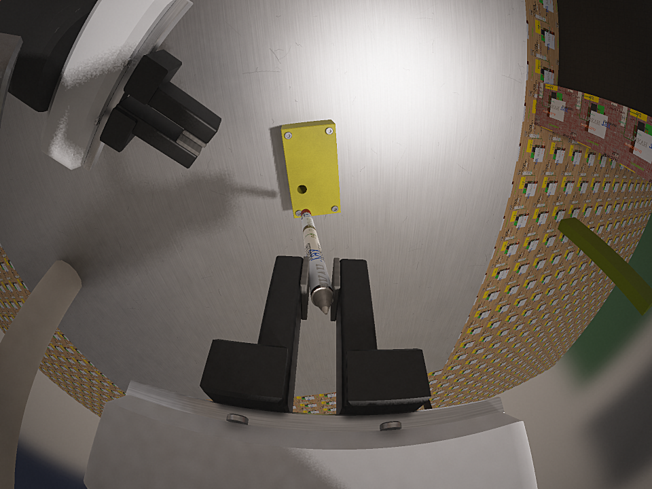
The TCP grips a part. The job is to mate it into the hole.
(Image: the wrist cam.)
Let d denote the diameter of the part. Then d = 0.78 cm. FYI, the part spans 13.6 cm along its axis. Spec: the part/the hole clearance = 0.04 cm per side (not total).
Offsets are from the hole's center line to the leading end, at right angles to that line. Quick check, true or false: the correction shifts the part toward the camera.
True
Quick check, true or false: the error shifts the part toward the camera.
False
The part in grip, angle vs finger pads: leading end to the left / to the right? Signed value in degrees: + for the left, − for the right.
+6.8
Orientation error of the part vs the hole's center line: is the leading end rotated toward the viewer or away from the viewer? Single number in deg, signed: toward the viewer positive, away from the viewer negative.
-15.3
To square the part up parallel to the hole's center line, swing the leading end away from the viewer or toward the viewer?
Toward
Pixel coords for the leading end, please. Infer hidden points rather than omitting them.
[305, 213]
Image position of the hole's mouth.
[302, 189]
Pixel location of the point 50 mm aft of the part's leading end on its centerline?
[309, 231]
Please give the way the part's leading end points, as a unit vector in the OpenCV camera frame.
[-0.12, -0.33, 0.94]
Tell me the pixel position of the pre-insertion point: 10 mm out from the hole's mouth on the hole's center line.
[302, 193]
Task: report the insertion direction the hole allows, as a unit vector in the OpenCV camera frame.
[-0.11, -0.57, 0.82]
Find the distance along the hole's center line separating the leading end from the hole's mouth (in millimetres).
36.7 mm
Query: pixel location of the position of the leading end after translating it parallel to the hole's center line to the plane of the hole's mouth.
[303, 194]
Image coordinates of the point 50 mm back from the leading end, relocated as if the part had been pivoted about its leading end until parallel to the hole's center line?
[309, 251]
